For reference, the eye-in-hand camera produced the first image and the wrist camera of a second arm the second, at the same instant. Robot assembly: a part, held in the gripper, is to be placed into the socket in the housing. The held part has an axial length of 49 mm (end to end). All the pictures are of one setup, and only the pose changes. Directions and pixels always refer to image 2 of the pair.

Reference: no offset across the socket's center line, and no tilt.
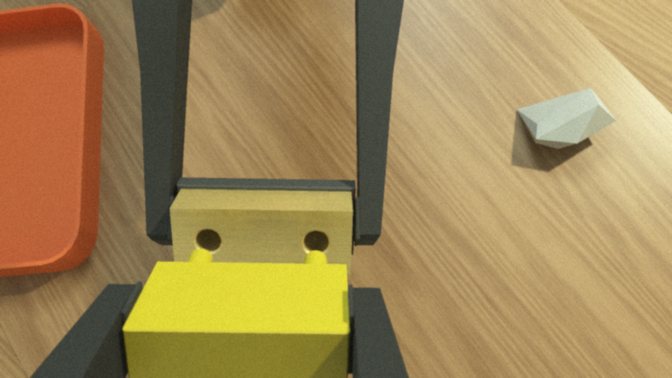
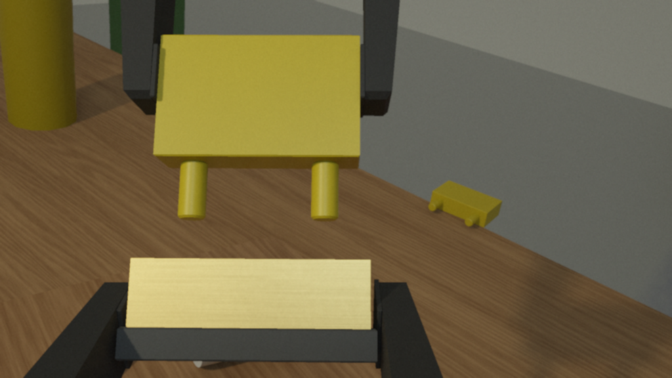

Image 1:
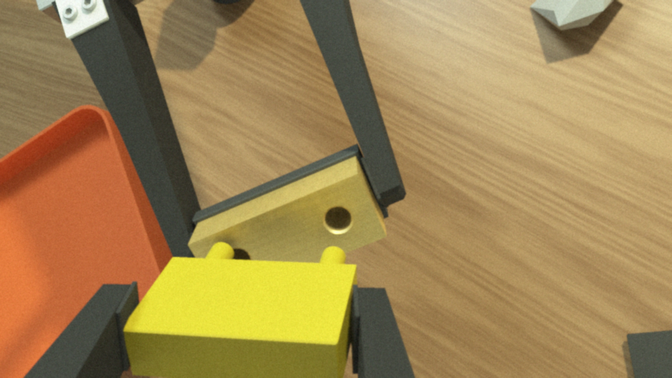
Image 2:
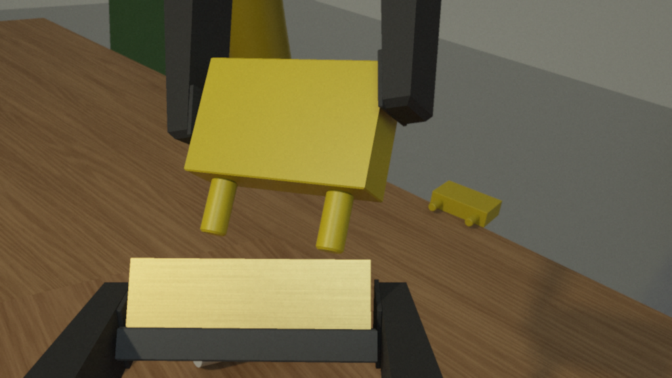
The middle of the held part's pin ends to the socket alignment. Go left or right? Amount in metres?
Left, 0.003 m
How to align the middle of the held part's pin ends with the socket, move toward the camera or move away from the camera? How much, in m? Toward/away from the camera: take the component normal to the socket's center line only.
0.000 m
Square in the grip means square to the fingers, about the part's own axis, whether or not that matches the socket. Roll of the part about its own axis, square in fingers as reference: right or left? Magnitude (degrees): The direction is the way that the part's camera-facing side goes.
Right, 4°
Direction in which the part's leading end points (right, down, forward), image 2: [-0.19, 0.96, -0.20]

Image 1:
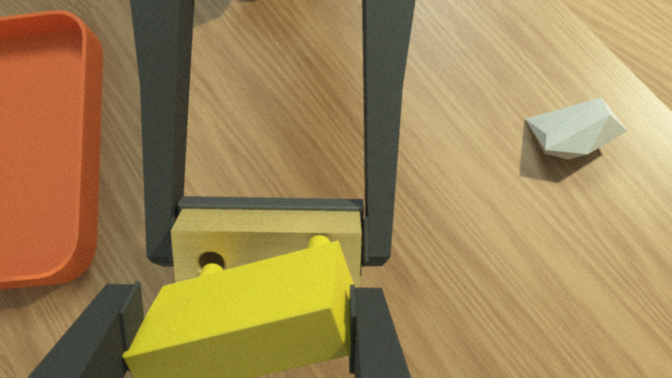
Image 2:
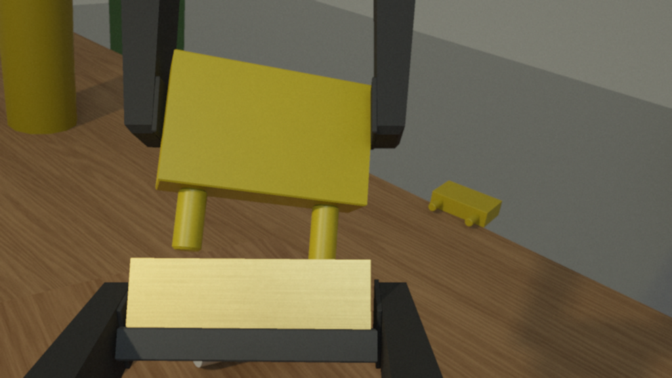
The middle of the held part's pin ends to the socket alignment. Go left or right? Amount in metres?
0.000 m
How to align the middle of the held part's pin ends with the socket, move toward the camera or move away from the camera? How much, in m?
Away, 0.003 m
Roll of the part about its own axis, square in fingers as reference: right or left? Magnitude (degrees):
Right, 19°
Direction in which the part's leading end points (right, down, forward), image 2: [-0.07, 0.98, -0.20]

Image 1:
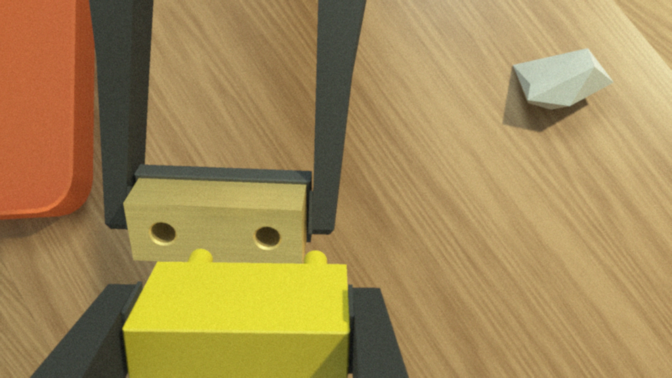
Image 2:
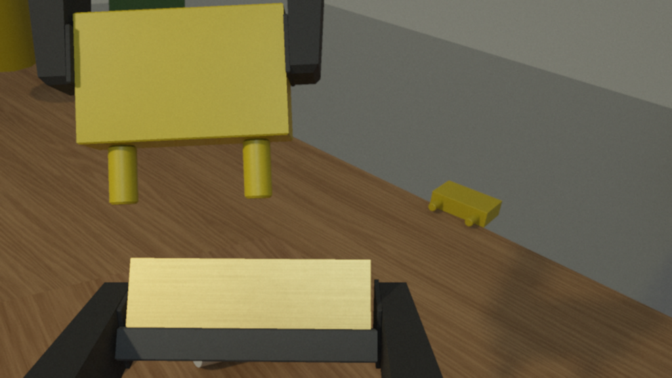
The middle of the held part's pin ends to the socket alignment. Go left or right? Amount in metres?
Right, 0.017 m
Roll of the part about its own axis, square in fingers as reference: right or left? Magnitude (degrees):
0°
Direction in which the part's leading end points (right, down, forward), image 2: [0.05, 1.00, -0.05]
